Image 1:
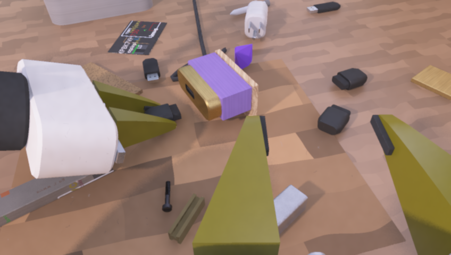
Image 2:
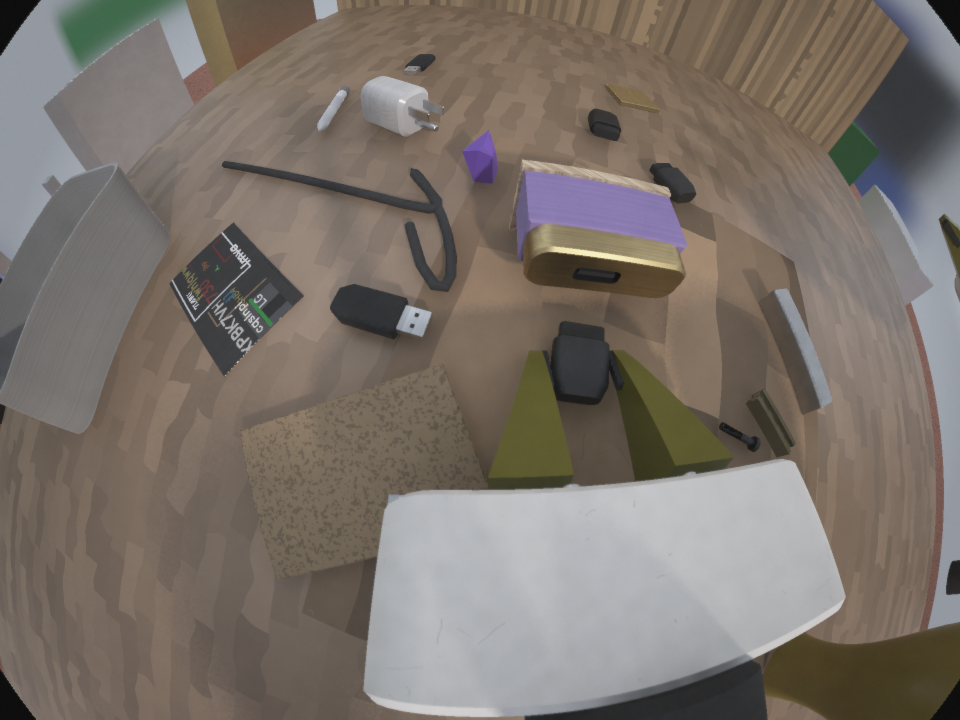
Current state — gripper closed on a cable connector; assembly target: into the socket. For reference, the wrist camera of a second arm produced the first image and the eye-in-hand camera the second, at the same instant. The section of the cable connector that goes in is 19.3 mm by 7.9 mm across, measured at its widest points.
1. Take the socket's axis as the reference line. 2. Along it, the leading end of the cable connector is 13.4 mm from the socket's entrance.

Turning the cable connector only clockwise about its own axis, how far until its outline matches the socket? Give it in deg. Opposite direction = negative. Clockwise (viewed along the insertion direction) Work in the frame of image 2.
5.1
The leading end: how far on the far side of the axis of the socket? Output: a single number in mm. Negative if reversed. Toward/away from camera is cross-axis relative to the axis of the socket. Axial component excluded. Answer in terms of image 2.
17.7
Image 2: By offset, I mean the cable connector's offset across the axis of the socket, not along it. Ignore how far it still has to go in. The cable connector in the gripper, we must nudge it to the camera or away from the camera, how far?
To the camera, 17.7 mm.
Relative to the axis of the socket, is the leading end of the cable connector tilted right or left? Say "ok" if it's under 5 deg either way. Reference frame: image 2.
right
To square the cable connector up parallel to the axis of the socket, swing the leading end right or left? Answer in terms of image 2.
left
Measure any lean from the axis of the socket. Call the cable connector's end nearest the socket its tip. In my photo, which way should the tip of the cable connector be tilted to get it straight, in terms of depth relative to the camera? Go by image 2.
Toward the camera
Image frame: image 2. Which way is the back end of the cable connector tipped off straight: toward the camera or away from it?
The back end is tipped toward the camera.
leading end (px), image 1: [178, 111]
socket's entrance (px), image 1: [189, 91]
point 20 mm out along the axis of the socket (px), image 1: [170, 98]
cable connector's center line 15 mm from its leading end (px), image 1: [163, 115]
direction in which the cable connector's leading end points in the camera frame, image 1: [0.93, -0.28, 0.26]
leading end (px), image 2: [581, 328]
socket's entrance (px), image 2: [597, 275]
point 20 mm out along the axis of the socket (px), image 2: [603, 320]
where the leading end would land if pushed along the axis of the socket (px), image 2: [578, 301]
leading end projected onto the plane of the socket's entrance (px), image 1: [191, 106]
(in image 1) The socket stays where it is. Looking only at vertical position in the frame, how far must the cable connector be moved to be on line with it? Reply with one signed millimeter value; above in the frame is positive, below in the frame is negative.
+14.2 mm
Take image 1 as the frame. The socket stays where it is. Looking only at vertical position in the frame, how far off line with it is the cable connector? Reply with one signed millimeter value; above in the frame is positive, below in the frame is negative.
-14.2 mm
